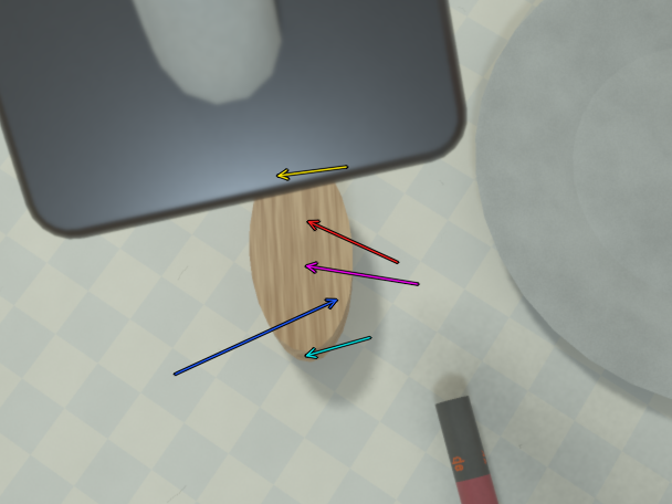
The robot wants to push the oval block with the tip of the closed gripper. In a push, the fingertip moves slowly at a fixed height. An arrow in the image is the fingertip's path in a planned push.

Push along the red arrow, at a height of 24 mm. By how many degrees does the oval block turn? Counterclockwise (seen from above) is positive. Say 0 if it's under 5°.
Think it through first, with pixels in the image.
The push goes from [397, 262] to [308, 221].
In the image, it goes mostly left.
The center of mass is at [302, 258].
The push's line passes above the center of mass.
Pushing left, above the center of mass, turns it counterclockwise.
Answer: 29
